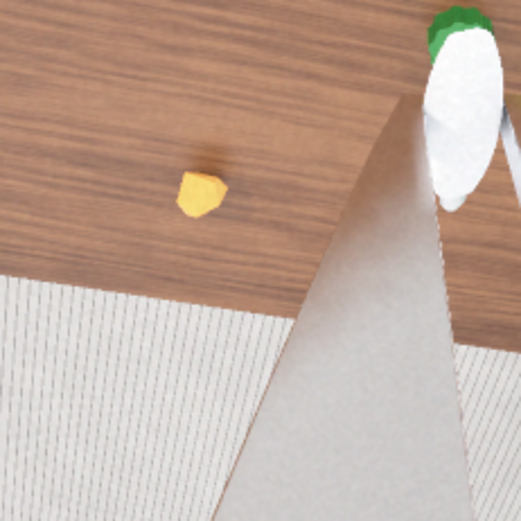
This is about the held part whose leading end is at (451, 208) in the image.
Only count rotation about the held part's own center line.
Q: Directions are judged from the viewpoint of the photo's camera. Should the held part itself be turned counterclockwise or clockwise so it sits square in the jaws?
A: clockwise
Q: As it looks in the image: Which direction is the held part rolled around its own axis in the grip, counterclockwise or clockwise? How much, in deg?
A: 17 degrees counterclockwise
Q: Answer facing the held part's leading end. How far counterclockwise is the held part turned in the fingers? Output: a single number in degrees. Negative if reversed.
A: -17
